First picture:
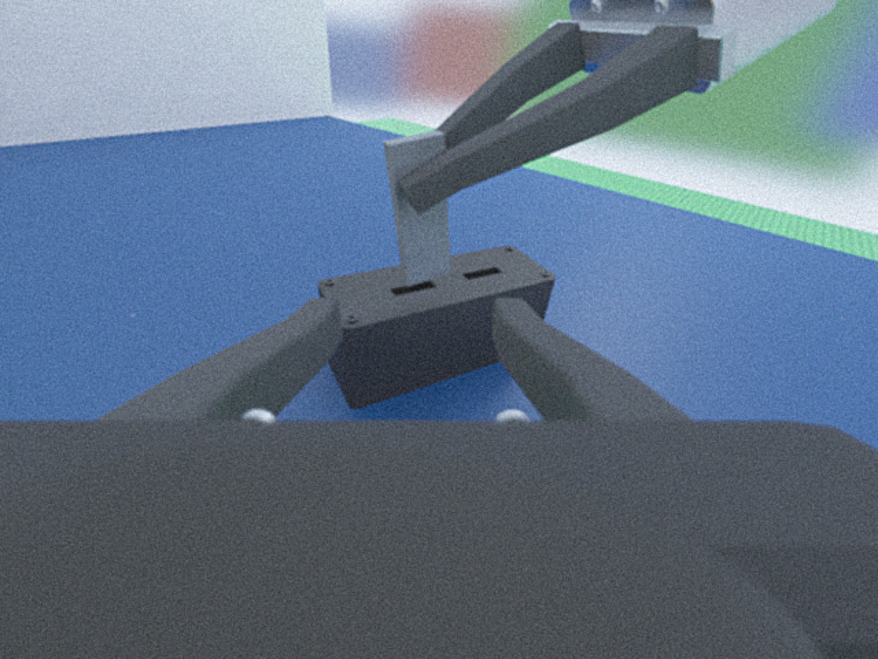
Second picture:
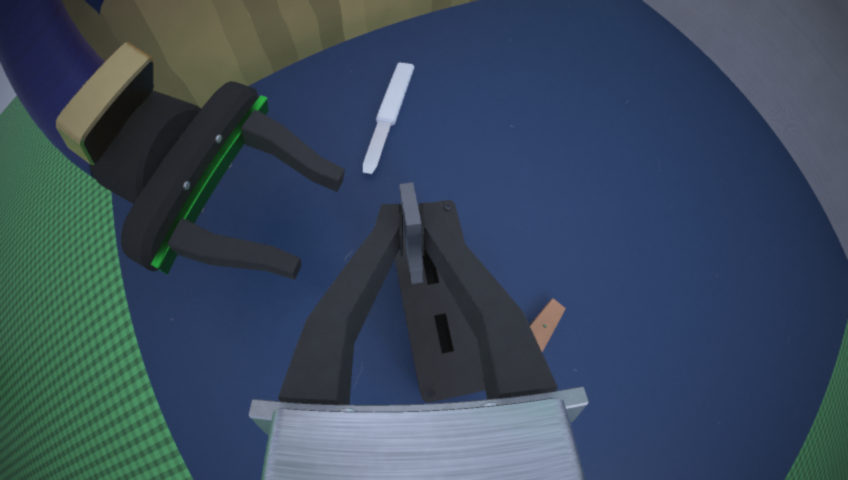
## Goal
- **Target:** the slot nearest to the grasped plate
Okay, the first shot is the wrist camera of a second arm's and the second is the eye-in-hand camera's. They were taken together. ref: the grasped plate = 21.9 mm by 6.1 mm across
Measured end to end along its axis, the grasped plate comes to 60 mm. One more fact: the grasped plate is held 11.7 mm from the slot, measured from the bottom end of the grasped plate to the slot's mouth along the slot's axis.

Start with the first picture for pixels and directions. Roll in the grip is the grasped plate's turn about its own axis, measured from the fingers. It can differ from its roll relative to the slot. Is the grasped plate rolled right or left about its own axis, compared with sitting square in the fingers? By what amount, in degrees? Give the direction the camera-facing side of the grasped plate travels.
right, 7°

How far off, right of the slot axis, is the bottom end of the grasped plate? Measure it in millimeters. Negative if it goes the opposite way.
6.3

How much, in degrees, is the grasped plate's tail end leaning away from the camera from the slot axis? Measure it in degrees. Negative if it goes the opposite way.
-4

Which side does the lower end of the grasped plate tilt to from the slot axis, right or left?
right

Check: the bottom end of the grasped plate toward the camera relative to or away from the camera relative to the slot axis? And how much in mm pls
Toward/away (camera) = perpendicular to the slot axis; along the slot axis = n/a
toward, 7.9 mm
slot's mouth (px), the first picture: x=413, y=288
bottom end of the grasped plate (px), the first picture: x=427, y=275
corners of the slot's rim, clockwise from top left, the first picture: x=389, y=289, x=430, y=280, x=437, y=287, x=395, y=296
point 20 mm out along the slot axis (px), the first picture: x=414, y=251
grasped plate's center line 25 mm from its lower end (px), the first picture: x=422, y=226
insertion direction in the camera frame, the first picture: [-0.07, 0.80, 0.60]
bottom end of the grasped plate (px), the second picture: x=414, y=265
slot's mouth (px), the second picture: x=429, y=265
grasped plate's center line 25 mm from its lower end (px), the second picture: x=412, y=244
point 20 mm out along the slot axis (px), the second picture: x=431, y=255
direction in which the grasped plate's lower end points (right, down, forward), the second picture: [0.00, 0.49, 0.87]
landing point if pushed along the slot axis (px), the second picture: x=414, y=271
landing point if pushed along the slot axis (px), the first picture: x=425, y=297

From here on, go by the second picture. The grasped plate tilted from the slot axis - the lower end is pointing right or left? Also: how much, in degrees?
right, 3°

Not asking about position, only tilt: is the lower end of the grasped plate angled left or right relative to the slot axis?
right

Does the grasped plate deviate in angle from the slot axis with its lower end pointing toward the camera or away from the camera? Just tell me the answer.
toward

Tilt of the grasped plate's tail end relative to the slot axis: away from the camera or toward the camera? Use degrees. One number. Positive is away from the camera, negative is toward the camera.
8
